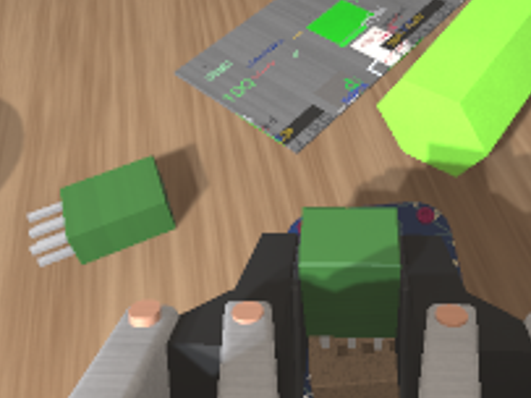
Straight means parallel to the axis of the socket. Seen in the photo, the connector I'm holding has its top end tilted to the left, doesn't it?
No
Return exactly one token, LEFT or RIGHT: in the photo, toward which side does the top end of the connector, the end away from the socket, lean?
RIGHT
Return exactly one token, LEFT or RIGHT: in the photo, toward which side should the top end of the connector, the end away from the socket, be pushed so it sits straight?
LEFT
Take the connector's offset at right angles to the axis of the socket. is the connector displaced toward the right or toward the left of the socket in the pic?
toward the left
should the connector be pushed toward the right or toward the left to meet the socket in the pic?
toward the right
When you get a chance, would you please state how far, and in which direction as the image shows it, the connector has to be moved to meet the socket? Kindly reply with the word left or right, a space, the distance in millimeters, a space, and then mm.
right 3 mm
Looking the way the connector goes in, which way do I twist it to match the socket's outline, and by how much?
Counterclockwise, 5°
